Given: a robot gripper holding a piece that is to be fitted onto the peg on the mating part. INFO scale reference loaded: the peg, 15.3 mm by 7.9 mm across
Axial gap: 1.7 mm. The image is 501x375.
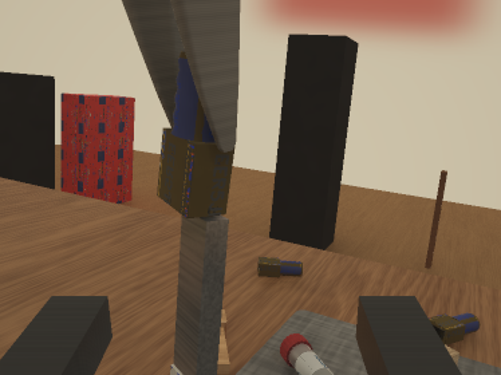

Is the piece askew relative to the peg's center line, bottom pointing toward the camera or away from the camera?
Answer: Away

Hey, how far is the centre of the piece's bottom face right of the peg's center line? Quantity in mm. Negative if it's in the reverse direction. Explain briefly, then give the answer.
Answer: Bottom at (190, 204), peg at (205, 213)
Gap along the axis ≈ 1.7 mm
Pushed straight on, it lands at (190, 210)
Its miss has a component of 15.0 px left
Scale that way ≈ 3.22 px/mm
Offset = 15.0 / 3.22 = 4.7 mm
So: -4.7

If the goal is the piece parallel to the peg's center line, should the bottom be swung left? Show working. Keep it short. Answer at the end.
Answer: Bottom at (190, 204)
30 mm back along its center line: (201, 110)
If it were straight, that would be at (196, 109)
The difference has a component of 5.1 px right
At about 3.36 px/mm, that's 5.1 / 3.36 = 1.5 mm
Its top leans asin(1.5 / 30) = 3° that way, so its bottom points left
So: No

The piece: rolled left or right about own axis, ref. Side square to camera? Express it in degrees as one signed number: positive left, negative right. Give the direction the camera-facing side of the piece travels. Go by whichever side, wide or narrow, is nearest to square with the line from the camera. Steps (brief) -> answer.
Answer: Across its bottom, its midline runs from (170, 206) to (209, 203)
Square to the camera, that would run from (168, 202) to (212, 207)
So it's rolled about 30° right
So: -30

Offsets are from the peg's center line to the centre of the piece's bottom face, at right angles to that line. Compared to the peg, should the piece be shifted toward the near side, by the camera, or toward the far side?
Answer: Toward the near side, 3.4 mm.

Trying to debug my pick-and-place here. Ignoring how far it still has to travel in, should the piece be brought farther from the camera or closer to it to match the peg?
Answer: Closer

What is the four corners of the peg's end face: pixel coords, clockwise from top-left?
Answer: (182, 208), (203, 206), (229, 219), (206, 221)

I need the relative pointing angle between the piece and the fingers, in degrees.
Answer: 16 degrees

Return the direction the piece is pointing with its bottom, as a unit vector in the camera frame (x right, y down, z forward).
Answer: [-0.15, 0.95, 0.27]

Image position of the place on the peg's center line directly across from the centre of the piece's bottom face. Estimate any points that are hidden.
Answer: (205, 208)
